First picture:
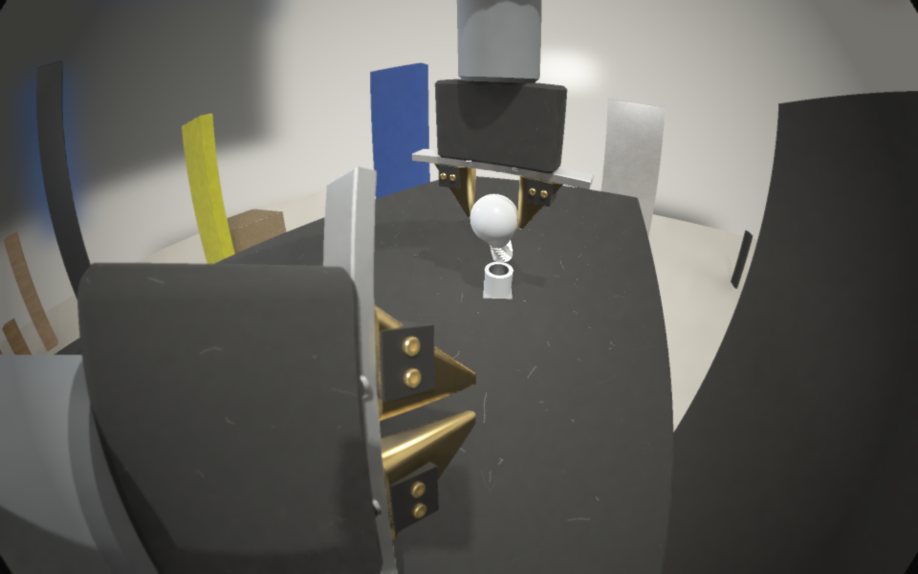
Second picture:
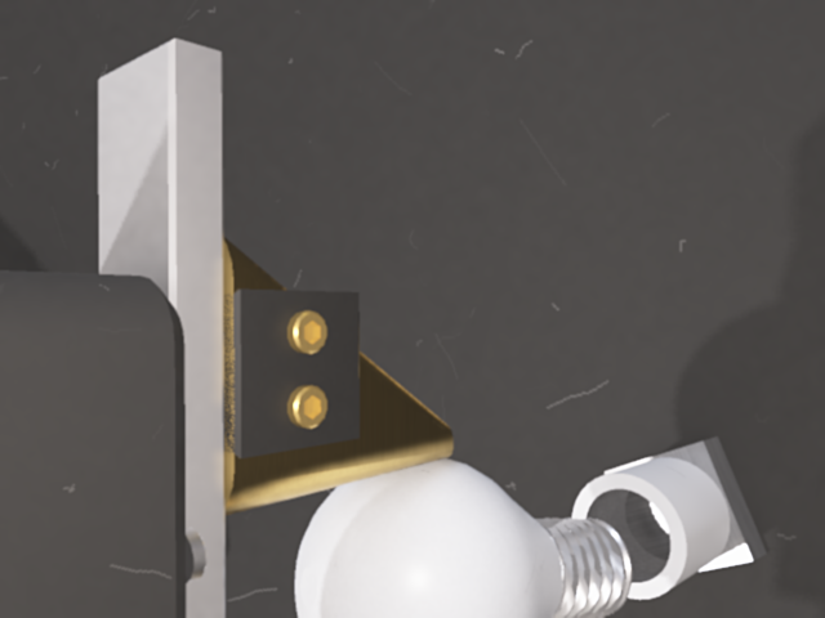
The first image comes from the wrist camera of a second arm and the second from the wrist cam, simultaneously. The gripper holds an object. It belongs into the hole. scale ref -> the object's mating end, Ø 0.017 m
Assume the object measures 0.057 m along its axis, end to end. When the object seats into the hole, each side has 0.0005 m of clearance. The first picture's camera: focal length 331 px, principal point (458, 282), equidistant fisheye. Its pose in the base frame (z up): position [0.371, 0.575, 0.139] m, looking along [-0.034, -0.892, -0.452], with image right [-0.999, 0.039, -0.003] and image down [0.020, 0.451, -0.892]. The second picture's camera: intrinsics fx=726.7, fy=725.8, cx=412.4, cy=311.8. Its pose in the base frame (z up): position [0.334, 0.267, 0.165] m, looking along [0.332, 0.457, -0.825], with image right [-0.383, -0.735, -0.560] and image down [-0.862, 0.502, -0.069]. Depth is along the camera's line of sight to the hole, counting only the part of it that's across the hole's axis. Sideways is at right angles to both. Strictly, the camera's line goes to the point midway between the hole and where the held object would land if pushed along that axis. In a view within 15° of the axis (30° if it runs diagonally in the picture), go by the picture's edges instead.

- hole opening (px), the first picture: (498, 269)
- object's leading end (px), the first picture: (502, 256)
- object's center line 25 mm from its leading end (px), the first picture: (497, 232)
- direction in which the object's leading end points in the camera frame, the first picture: [0.25, 0.68, 0.69]
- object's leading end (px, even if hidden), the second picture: (597, 566)
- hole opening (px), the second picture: (626, 535)
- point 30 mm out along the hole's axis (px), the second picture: (538, 576)
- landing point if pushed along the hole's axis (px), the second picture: (632, 548)
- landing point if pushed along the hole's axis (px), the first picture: (501, 269)
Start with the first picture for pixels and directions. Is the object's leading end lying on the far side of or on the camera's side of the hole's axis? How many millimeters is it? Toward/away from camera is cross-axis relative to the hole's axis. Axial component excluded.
far side, 0.5 mm
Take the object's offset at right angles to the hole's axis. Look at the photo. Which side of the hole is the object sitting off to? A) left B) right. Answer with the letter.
B
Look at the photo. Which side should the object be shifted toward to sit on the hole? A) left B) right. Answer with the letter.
A
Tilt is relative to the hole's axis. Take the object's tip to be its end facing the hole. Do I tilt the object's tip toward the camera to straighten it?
Yes.
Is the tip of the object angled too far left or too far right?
Too far right
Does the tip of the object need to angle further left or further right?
Further left
